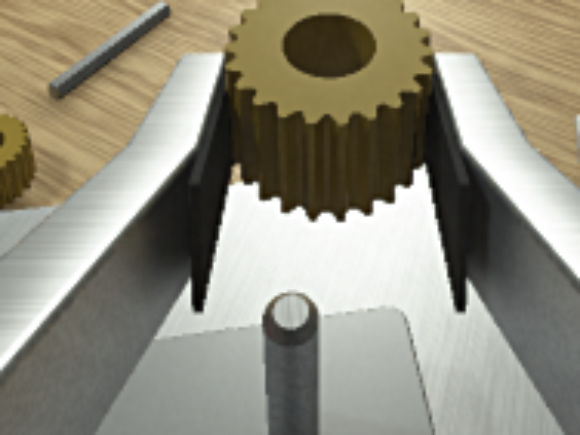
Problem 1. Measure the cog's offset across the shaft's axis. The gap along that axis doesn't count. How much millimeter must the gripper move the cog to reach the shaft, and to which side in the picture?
6.2 mm to the left

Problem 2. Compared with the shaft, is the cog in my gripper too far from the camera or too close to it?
It's too close to the camera.

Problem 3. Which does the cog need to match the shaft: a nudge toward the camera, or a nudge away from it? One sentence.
It needs a nudge away from the camera.

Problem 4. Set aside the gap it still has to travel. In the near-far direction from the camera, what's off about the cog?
It's too near the camera.
